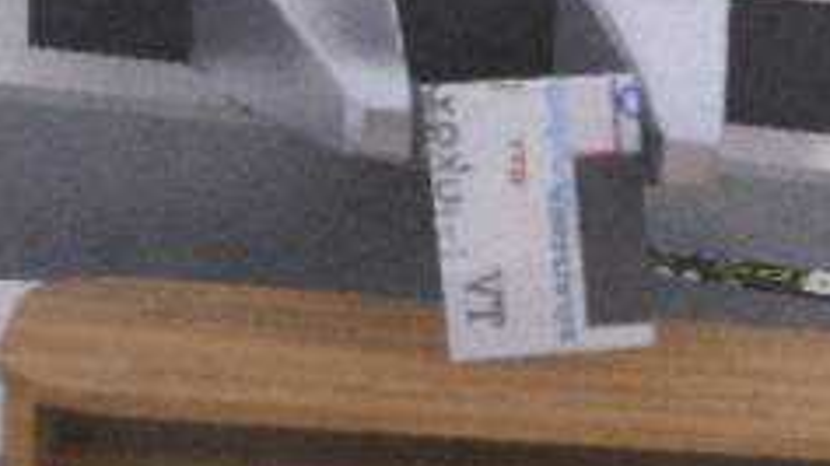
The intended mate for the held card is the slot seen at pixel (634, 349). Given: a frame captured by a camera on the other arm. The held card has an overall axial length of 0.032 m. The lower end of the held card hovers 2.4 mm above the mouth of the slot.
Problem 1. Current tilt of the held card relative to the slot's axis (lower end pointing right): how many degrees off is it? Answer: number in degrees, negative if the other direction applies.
9
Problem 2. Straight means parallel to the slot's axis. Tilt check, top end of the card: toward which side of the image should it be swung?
Right
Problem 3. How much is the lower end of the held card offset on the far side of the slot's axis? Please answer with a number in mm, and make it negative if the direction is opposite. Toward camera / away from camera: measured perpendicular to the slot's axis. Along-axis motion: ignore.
-14.8
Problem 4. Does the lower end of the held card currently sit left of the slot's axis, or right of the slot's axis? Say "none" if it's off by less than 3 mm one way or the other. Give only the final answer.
Left
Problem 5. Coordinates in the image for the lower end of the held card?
(553, 351)
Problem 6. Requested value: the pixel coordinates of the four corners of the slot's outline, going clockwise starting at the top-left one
(535, 339), (726, 353), (730, 359), (537, 344)
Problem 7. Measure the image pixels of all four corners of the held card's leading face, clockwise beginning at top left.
(451, 358), (651, 341), (654, 345), (452, 362)
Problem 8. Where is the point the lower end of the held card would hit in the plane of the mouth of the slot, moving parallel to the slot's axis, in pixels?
(551, 371)
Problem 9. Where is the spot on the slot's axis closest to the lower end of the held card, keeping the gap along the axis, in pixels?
(635, 330)
